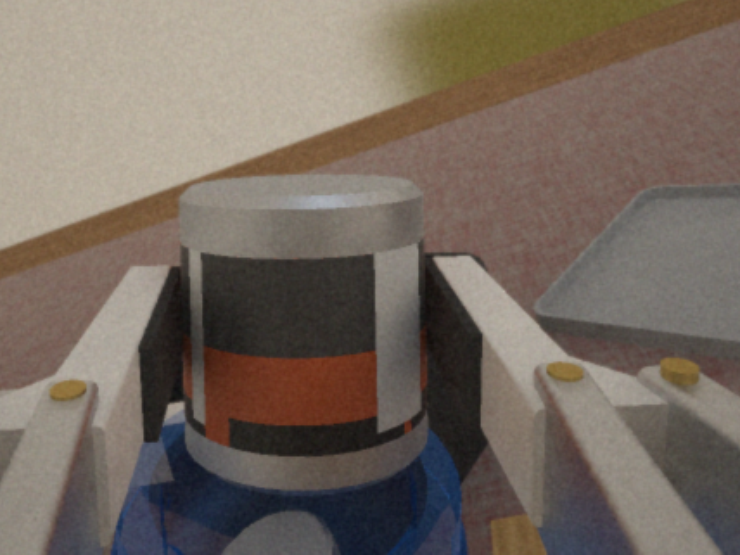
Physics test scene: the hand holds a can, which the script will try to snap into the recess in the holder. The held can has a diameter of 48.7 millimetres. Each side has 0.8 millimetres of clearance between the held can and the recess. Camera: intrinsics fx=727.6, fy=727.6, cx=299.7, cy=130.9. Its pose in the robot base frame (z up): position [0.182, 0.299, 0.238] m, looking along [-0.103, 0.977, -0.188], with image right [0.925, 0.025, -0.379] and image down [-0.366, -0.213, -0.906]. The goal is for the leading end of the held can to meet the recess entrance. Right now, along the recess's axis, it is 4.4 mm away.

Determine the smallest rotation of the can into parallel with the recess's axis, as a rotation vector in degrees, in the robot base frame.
[10, 1, -4]

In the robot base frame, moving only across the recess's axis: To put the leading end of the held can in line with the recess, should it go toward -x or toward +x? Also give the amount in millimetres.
-x, 3.3 mm

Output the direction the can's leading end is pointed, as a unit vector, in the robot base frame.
[-0.35, -0.19, -0.92]

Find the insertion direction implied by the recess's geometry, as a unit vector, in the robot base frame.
[-0.36, 0.00, -0.93]

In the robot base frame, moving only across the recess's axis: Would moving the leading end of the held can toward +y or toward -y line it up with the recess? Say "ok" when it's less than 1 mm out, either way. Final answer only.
-y
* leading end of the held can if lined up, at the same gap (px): (287, 455)

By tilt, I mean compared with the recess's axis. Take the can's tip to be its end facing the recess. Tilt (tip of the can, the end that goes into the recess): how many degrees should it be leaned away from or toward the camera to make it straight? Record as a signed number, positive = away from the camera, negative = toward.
11°

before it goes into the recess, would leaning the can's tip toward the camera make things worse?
yes

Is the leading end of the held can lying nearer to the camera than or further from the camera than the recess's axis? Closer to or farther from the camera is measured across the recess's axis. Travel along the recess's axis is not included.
further

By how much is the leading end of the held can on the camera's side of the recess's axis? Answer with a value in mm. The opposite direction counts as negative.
-5.2
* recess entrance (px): (288, 475)
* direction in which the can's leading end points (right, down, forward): [0.02, 1.00, 0.02]
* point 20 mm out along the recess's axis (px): (286, 383)

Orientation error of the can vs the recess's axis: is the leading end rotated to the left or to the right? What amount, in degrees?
0°
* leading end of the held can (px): (306, 438)
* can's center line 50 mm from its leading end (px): (301, 193)
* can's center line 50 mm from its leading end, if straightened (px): (302, 203)
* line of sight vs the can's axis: 66°
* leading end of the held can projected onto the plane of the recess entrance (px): (306, 457)
